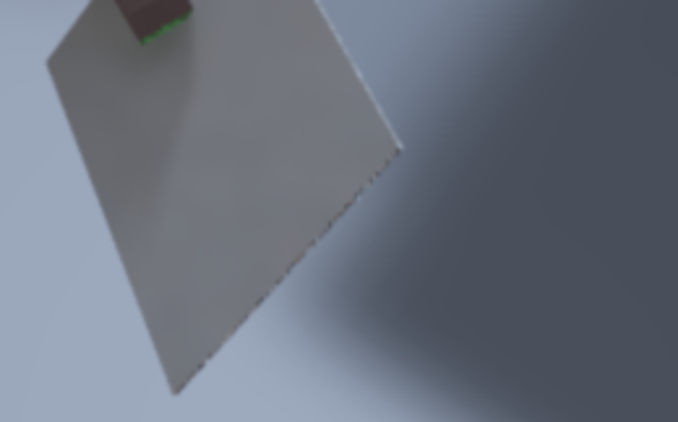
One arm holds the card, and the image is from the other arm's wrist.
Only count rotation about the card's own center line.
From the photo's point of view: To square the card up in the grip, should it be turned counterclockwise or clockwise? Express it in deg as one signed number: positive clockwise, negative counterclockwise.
28.2

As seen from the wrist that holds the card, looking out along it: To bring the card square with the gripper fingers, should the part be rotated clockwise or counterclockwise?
Counterclockwise

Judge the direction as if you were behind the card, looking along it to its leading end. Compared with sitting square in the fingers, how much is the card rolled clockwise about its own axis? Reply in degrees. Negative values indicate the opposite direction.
28.2

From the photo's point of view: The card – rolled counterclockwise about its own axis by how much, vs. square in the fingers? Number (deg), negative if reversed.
28.2
